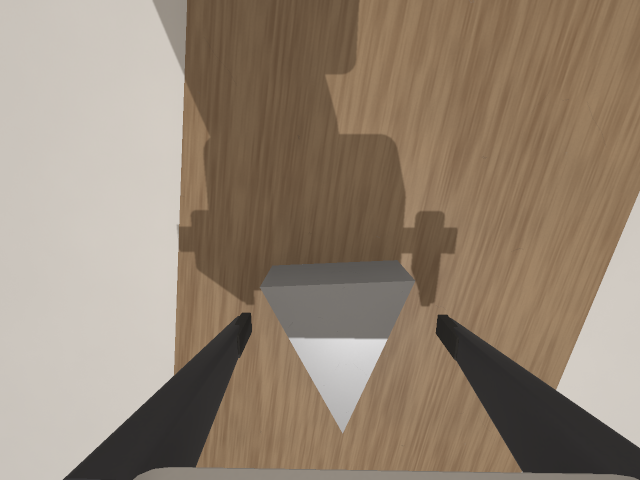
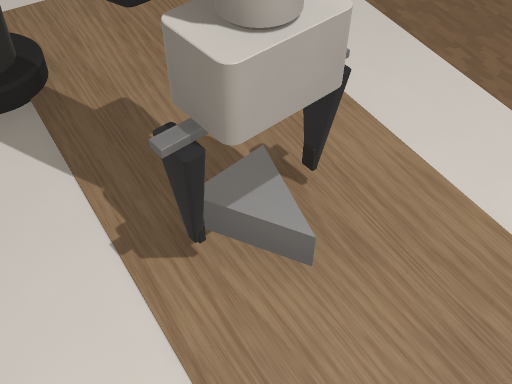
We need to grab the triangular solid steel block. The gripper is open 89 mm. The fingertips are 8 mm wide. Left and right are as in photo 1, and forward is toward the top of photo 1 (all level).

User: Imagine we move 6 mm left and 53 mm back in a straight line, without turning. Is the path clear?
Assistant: Yes.
